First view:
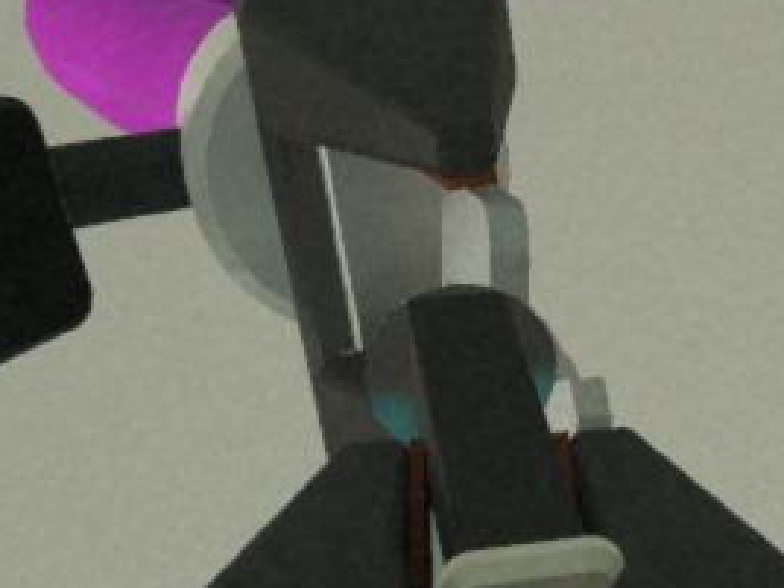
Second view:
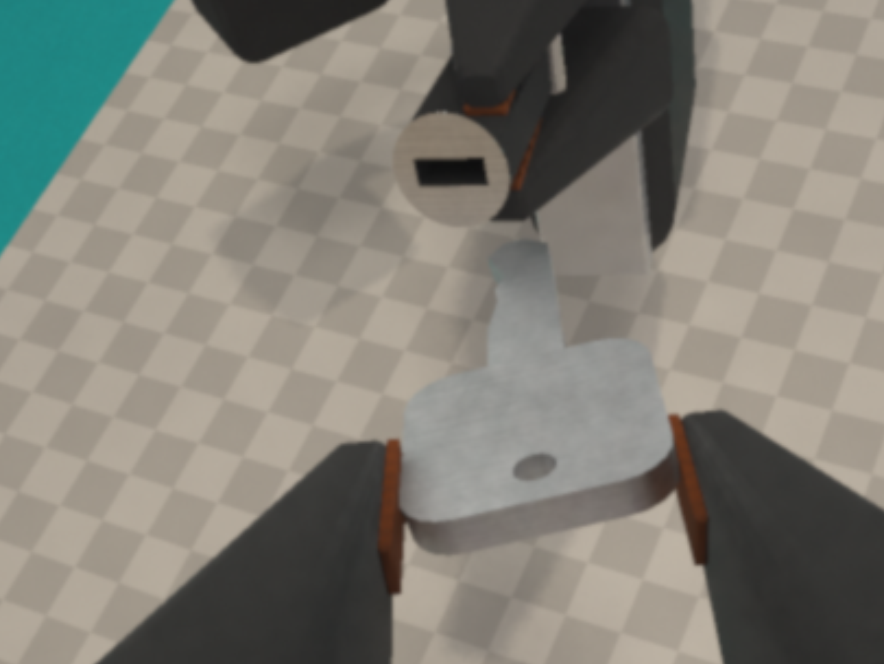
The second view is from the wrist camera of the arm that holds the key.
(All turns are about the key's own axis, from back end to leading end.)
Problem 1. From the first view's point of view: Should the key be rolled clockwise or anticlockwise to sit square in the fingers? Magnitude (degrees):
9 deg anticlockwise
